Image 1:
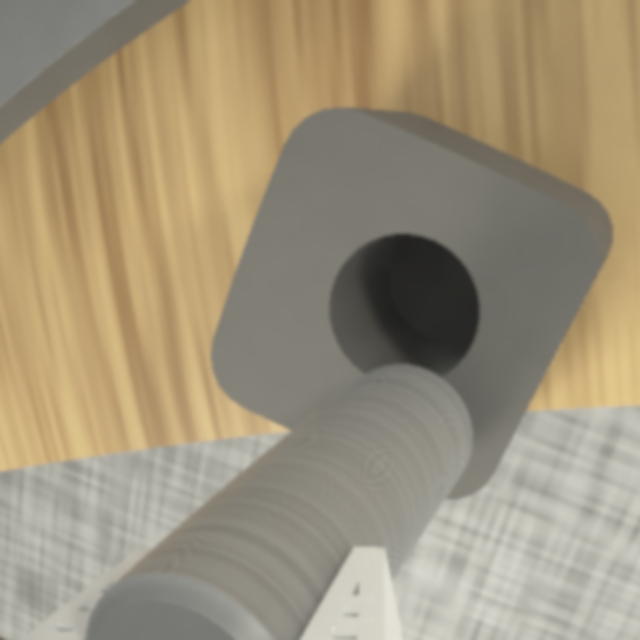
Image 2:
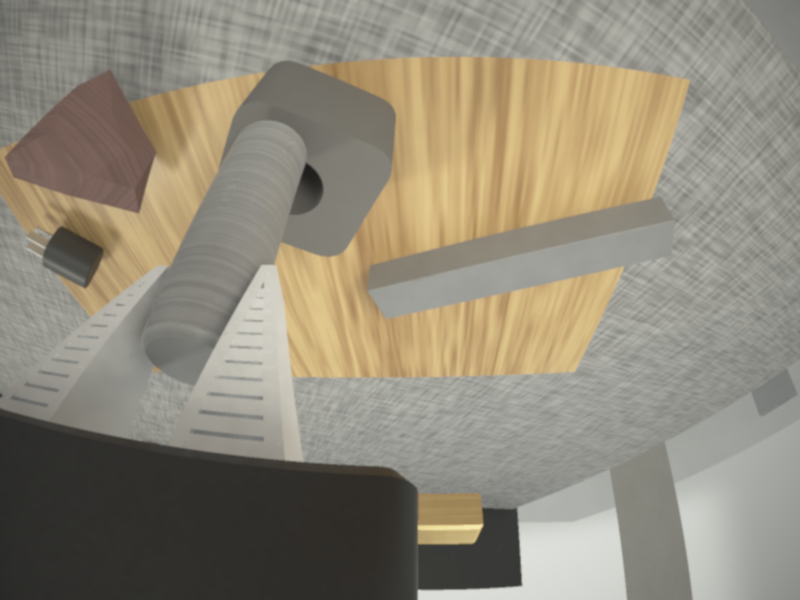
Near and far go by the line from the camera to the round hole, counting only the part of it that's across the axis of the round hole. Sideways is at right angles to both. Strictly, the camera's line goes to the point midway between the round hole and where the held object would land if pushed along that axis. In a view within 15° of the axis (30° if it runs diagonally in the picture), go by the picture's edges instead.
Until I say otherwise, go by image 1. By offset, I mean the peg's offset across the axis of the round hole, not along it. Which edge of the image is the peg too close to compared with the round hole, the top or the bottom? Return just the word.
bottom

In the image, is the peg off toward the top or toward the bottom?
Bottom

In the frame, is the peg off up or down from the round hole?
down
